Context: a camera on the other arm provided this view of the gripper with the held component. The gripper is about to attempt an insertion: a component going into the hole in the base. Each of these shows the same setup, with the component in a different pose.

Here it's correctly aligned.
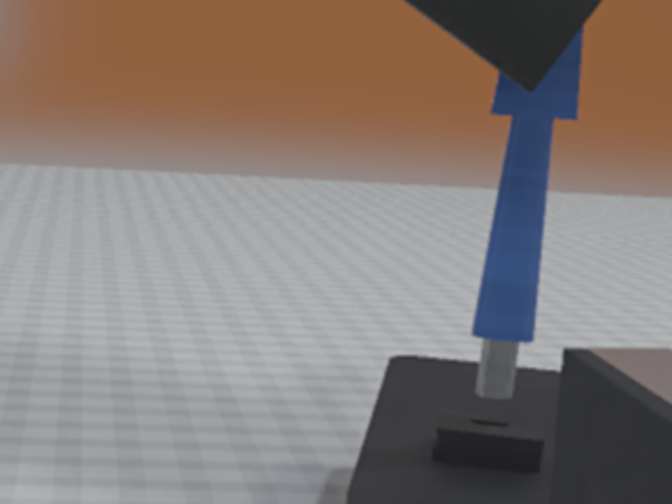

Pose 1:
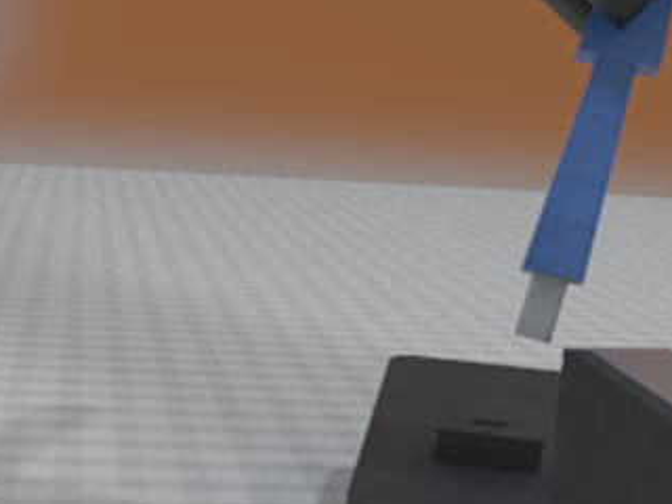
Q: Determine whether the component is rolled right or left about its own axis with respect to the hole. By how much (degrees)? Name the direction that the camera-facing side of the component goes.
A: 0°

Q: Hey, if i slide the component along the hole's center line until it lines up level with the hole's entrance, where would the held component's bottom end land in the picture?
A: x=519, y=426

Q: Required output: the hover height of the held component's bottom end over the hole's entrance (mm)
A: 12

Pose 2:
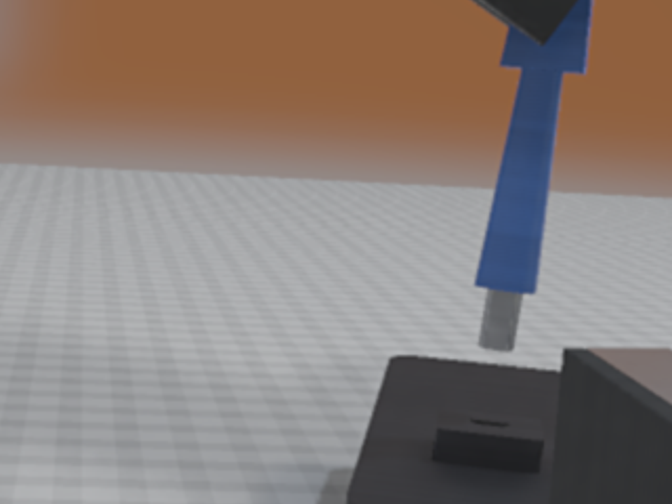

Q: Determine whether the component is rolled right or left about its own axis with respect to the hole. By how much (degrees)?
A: 7° left

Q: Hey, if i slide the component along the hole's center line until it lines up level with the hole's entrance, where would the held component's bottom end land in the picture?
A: x=485, y=415

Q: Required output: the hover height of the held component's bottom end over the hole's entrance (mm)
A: 9

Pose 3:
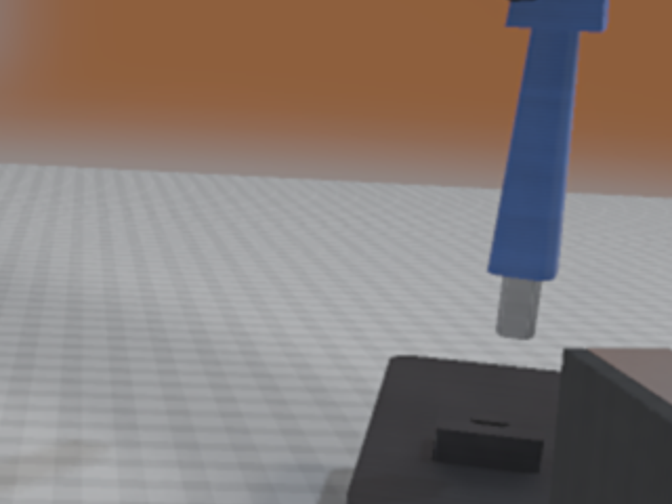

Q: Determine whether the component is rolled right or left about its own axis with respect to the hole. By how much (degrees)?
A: 10° left

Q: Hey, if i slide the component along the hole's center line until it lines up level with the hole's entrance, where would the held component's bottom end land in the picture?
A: x=498, y=446

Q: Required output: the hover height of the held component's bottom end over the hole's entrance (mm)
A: 14

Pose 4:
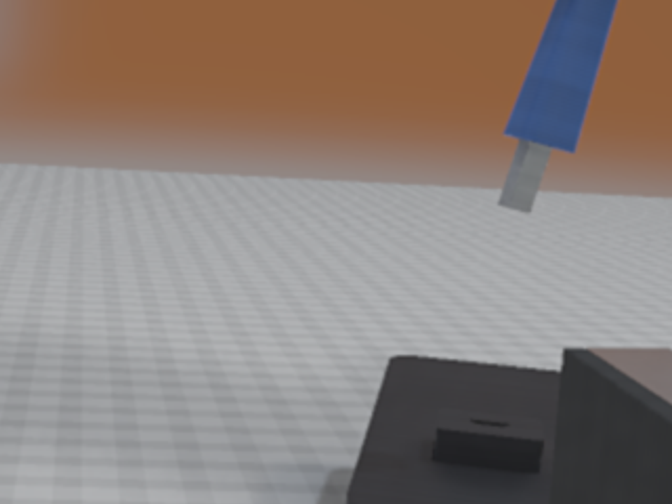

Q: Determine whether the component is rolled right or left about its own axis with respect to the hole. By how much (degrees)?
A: 27° right

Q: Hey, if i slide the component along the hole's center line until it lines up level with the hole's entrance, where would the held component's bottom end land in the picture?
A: x=486, y=425

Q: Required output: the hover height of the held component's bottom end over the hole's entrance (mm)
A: 29

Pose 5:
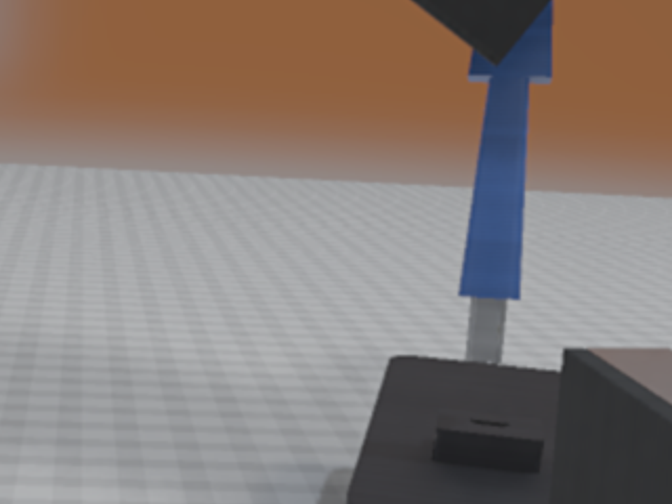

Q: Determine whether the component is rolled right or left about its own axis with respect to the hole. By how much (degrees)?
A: 2° left

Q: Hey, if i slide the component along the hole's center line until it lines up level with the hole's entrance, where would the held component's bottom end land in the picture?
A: x=474, y=421

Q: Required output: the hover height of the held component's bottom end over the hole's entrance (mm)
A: 8

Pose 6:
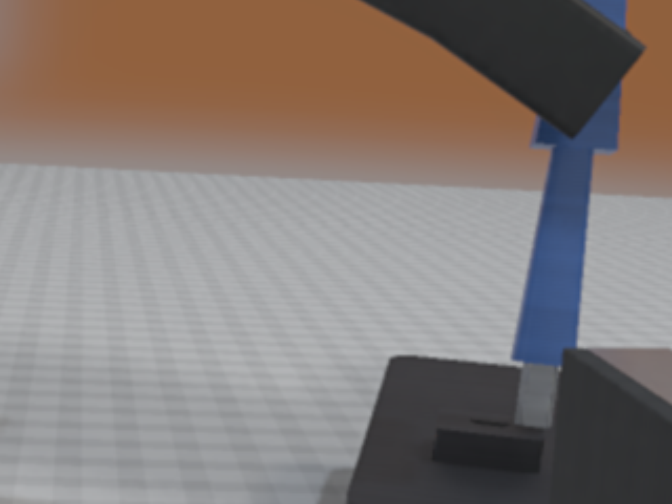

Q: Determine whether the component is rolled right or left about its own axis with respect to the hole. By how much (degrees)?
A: 4° right

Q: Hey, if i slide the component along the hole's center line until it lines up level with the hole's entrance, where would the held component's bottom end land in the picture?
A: x=533, y=428

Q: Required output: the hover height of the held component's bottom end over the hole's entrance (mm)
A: 0

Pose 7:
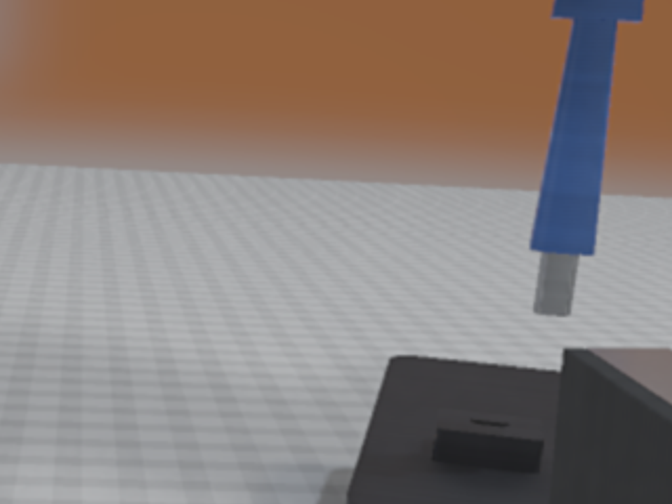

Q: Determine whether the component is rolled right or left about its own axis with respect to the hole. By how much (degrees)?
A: 0°

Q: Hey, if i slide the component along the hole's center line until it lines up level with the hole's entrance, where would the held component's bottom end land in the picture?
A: x=534, y=428

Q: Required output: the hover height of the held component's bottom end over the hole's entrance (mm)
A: 16
